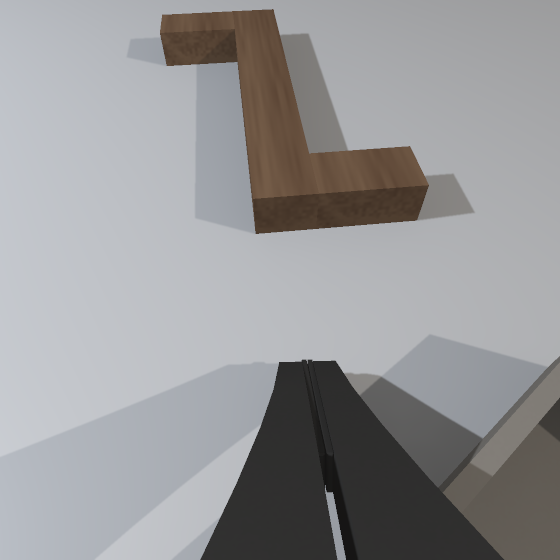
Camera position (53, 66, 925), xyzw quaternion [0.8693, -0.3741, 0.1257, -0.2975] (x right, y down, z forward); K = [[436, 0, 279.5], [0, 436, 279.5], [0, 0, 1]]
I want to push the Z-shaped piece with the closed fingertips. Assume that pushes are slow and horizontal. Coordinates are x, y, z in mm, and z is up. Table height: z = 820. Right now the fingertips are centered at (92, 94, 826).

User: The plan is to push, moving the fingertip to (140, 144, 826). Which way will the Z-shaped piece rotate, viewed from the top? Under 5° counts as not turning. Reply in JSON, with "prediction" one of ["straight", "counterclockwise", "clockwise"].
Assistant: {"prediction": "straight"}

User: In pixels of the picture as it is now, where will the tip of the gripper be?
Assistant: (290, 186)
